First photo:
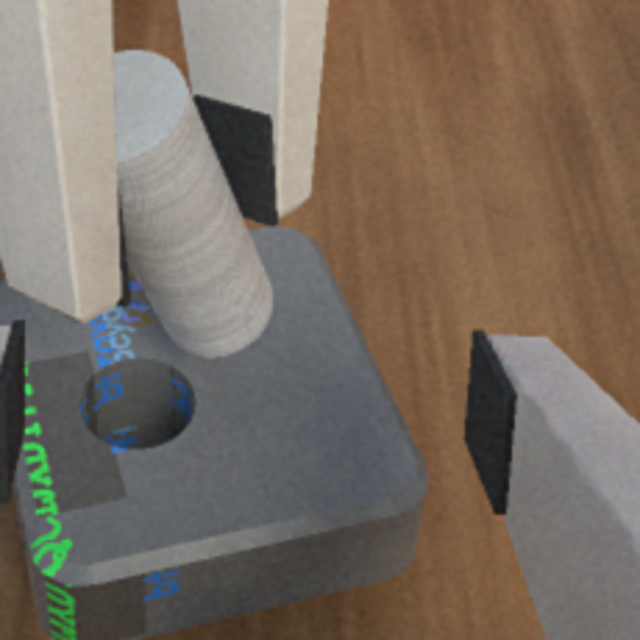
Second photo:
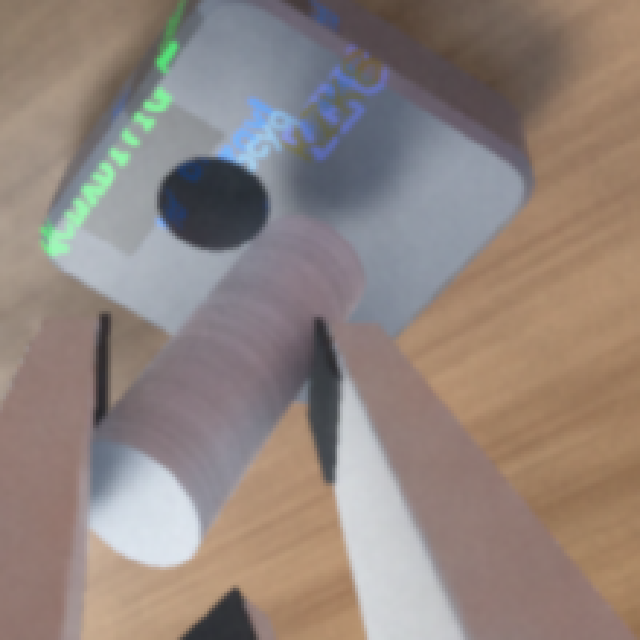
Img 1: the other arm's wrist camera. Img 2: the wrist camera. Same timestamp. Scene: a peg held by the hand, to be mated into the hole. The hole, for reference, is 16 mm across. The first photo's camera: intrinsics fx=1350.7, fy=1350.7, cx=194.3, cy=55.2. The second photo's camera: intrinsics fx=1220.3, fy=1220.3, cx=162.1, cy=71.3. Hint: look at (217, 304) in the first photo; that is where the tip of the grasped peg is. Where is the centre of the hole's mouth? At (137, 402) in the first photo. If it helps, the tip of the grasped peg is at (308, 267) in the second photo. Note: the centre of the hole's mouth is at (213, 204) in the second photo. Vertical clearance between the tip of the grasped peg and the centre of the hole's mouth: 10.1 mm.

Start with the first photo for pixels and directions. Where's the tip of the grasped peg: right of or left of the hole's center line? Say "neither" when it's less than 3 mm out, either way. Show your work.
Tip at (217, 304), hole at (137, 402)
Gap along the axis ≈ 10.1 mm
Pushed straight in, it lands at (216, 354)
Its miss has a component of 78.7 px right
Scale that way ≈ 7.11 px/mm
Offset = 78.7 / 7.11 = 11.1 mm
=> right
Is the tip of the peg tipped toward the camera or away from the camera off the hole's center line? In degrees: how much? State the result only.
15 degrees away
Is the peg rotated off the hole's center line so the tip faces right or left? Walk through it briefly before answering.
Tip at (217, 304)
30 mm back along its center line: (159, 186)
If it were straight, that would be at (221, 136)
The difference has a component of 62.5 px left
At about 8.04 px/mm, that's 62.5 / 8.04 = 7.8 mm
Its back end leans asin(7.8 / 30) = 15° that way, so its tip points right
=> right
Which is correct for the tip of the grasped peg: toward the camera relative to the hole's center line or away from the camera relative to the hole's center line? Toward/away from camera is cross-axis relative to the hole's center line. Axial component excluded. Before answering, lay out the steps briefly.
The first photo: tip at (217, 304), hole at (137, 402)
The second photo: tip at (308, 267), hole at (213, 204)
Let g be the gap along the axis, d the offset away from the first photo's camera, and s the offset to the right in the first photo
s ≈ 11.1 mm
In the first photo it looks 12.7 mm out along the axis: 0.64 g + 0.76 d - 0.03 s = 12.7
In the second photo it looks 5.8 mm out along the axis: 0.57 g - 0.65 d + 0.51 s = 5.8
Solving: g = 10.1 mm, d = 8.6 mm
=> away
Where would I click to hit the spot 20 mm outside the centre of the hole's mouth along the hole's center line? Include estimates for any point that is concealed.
(134, 299)
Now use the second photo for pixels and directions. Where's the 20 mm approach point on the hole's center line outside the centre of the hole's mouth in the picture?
(196, 293)
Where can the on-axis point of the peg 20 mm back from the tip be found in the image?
(243, 354)
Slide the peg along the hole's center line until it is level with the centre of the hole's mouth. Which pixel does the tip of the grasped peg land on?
(311, 224)
